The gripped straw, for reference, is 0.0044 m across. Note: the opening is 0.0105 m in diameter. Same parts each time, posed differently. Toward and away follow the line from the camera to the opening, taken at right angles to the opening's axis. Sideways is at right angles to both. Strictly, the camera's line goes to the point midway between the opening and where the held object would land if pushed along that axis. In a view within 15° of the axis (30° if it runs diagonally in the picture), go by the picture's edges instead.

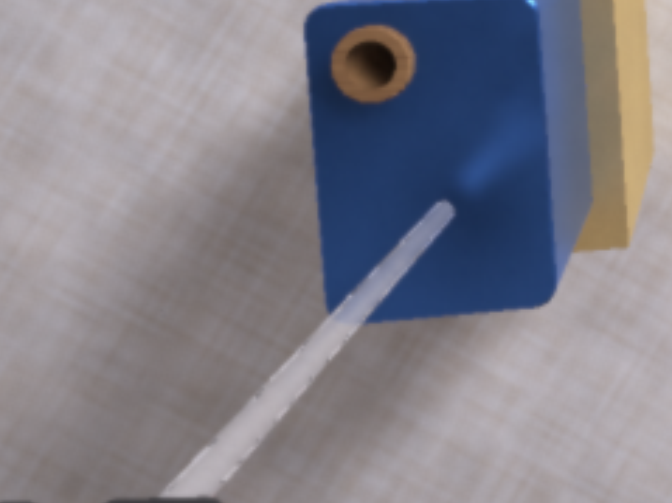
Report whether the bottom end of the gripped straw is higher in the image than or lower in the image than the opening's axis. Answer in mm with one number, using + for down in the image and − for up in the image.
30.7
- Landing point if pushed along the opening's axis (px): (447, 207)

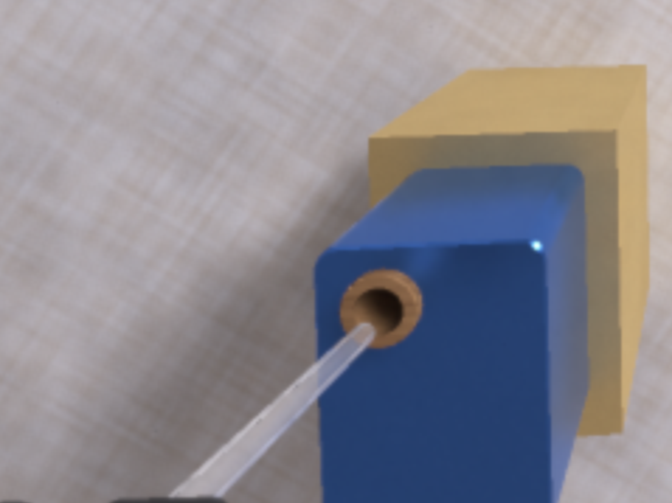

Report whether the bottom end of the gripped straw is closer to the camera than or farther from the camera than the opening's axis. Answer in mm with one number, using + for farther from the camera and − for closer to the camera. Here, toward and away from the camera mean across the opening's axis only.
0.8
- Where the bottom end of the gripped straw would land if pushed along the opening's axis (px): (378, 316)

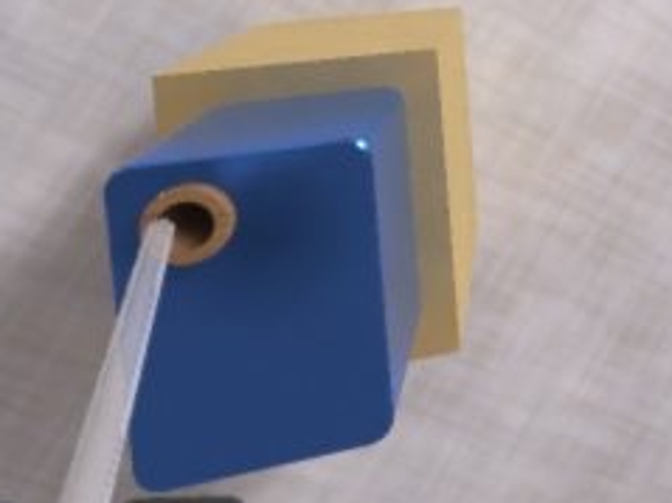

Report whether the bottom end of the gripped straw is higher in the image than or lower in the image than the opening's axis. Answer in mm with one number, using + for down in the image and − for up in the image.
-3.6
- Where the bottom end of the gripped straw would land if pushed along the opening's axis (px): (183, 209)
